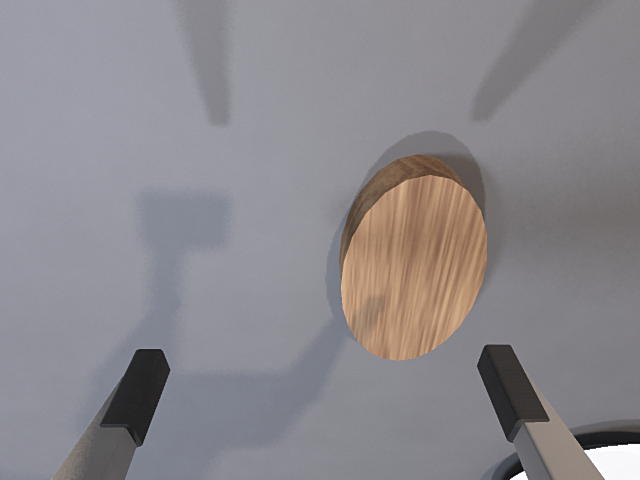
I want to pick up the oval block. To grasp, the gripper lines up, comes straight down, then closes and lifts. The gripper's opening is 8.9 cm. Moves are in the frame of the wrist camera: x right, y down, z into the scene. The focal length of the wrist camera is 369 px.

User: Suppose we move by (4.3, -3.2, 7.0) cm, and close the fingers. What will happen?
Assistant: It's held firmly, and lifts cleanly.

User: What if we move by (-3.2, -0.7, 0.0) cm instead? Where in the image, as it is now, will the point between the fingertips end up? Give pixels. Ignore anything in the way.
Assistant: (212, 334)

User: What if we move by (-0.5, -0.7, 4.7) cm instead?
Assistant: (310, 304)

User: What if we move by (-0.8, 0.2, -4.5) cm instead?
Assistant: (277, 458)

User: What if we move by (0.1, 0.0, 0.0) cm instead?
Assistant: (327, 357)

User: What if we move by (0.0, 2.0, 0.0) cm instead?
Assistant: (322, 429)

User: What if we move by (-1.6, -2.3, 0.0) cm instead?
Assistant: (266, 276)

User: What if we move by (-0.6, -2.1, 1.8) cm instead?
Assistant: (305, 278)
